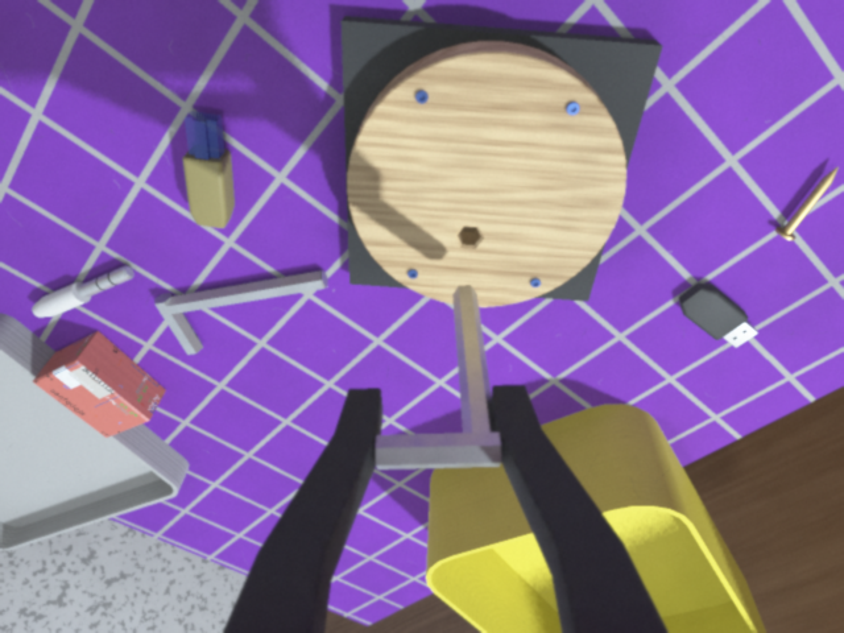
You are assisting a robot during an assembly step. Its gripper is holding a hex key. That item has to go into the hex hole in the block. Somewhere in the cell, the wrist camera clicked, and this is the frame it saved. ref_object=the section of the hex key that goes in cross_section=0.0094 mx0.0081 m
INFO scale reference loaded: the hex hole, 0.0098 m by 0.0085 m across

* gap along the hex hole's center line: 18.2 mm
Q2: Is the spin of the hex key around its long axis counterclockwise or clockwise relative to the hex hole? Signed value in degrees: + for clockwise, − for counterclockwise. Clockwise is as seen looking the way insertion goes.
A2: -5
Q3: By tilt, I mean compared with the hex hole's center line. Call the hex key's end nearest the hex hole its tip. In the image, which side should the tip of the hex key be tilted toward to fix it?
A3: Right
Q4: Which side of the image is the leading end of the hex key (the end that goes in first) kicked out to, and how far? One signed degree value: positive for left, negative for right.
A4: 3°
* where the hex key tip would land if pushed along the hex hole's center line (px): [464, 267]
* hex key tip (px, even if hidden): [464, 293]
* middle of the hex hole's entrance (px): [469, 237]
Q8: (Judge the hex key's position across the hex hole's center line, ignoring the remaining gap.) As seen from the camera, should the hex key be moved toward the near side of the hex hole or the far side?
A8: near
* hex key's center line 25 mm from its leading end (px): [468, 331]
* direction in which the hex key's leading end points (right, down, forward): [-0.01, -0.55, 0.83]
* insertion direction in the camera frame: [0.04, -0.62, 0.78]
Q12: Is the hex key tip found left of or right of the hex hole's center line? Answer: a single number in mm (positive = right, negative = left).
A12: -2.2
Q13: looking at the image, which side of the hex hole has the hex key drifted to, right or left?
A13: left
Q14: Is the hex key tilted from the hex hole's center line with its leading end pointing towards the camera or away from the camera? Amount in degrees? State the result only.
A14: 5 deg away
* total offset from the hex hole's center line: 14.3 mm
